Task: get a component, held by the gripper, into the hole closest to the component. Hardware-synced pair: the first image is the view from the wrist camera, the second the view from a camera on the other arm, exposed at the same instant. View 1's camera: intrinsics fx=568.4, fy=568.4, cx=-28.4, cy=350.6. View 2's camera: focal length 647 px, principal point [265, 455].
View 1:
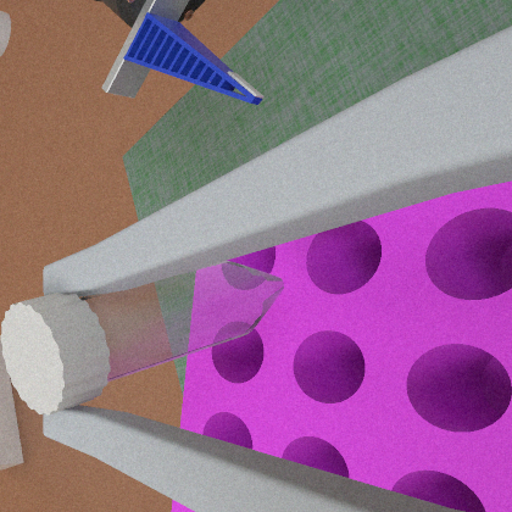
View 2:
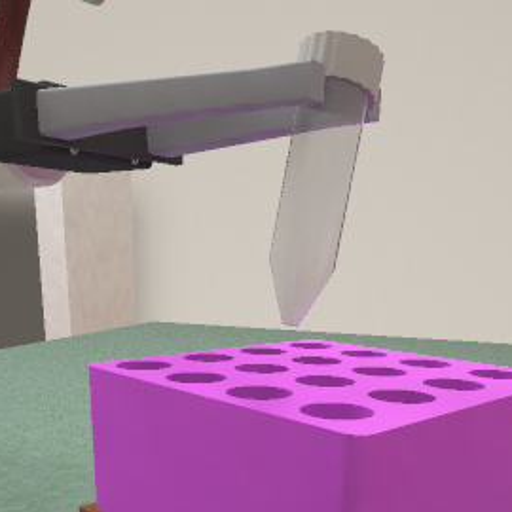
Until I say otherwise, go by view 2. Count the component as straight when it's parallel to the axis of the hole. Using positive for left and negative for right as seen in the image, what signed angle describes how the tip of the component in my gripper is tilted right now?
9.2°
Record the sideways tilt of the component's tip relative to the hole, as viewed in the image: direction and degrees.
Left, 9.2°
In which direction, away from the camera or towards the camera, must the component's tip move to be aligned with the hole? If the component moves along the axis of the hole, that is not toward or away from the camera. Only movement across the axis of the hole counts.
towards
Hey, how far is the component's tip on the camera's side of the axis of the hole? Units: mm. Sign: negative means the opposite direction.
-4.3
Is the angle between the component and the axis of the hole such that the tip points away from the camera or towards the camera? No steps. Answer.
towards
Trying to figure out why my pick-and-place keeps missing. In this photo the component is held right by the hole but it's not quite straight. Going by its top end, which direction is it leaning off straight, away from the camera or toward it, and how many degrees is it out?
Away from the camera, 11.2°
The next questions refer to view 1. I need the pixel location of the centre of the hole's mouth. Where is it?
[341, 256]
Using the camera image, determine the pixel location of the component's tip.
[275, 285]
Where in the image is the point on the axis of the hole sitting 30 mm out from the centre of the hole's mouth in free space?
[277, 249]
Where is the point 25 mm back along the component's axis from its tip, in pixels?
[218, 302]
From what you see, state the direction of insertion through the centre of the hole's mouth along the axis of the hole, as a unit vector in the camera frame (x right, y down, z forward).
[0.91, 0.00, 0.42]
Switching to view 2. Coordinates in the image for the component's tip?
[290, 324]
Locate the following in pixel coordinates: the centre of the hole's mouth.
[259, 392]
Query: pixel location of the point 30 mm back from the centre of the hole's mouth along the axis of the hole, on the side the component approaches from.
[260, 305]
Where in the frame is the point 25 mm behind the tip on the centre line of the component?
[303, 252]
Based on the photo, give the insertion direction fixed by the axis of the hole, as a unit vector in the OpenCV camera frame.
[-0.02, 0.95, 0.30]
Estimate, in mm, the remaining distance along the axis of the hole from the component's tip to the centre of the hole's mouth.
23.4 mm
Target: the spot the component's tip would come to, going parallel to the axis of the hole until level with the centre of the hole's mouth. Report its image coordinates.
[287, 390]
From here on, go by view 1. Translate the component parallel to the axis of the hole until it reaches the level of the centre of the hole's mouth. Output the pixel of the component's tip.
[324, 288]
